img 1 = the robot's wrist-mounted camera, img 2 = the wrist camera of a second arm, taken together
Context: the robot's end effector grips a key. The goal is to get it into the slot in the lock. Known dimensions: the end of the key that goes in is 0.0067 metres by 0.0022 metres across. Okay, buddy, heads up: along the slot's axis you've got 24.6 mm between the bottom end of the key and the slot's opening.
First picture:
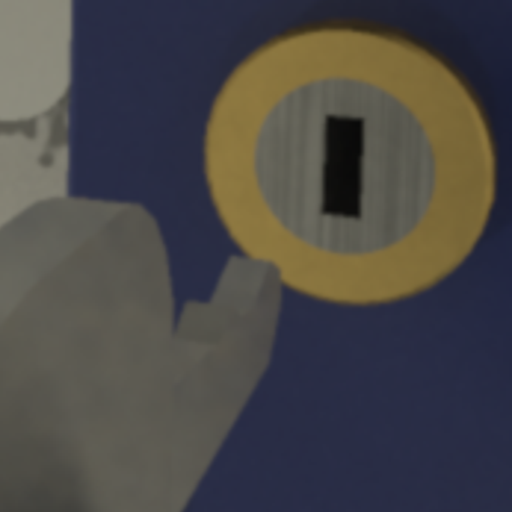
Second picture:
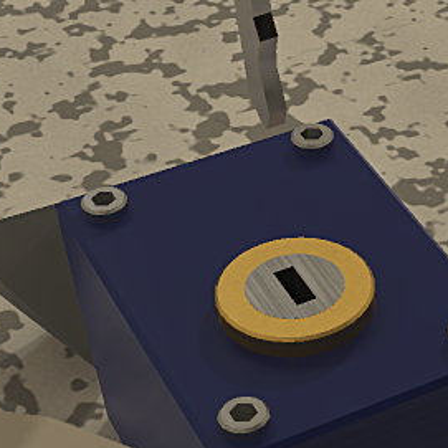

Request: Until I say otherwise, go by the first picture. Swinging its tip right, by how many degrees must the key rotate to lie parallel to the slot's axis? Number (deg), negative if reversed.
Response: 2

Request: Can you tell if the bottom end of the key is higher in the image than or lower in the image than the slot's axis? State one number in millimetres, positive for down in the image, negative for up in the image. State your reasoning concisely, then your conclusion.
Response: Tip at [261, 284], slot at [343, 166]
Gap along the axis ≈ 24.6 mm
Pushed straight in, it lands at [341, 180]
Its miss has a component of 13.9 px down in the image
Scale that way ≈ 13.84 px/mm
Offset = 13.9 / 13.84 = 1.0 mm
Answer: 1.0

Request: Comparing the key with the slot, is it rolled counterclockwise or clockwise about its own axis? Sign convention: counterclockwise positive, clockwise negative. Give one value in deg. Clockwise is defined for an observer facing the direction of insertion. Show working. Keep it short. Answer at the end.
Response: Across its tip, its midline runs from [241, 282] to [280, 286]
Matched to the slot, that would run from [241, 281] to [280, 287]
So it's rolled about 1° counterclockwise
Answer: 1

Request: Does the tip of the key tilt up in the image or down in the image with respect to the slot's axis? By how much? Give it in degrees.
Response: down, 1°

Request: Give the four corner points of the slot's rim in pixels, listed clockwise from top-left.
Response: [325, 114], [364, 118], [360, 219], [321, 214]

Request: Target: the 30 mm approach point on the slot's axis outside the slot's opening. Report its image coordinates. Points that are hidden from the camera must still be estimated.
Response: [239, 297]

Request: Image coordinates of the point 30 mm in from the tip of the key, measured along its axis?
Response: [105, 505]

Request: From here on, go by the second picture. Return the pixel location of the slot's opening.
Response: [294, 285]

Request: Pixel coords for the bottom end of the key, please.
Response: [272, 121]

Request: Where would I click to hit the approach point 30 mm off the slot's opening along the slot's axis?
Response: [270, 86]

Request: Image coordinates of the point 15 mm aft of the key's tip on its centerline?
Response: [255, 11]

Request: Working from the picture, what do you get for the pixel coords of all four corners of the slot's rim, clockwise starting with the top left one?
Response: [272, 273], [292, 266], [316, 298], [296, 305]

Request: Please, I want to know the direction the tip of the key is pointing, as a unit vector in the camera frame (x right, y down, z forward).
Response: [-0.02, 0.68, 0.73]

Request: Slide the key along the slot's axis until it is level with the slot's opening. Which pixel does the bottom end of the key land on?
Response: [292, 281]

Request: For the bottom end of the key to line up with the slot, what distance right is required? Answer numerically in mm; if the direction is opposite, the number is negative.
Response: 0.3

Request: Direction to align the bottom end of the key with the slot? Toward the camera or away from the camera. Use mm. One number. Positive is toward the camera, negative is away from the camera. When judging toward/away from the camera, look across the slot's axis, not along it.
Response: 1.0

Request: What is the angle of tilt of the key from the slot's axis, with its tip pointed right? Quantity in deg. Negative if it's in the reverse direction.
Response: 1

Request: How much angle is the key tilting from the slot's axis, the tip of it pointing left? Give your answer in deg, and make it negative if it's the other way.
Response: -1
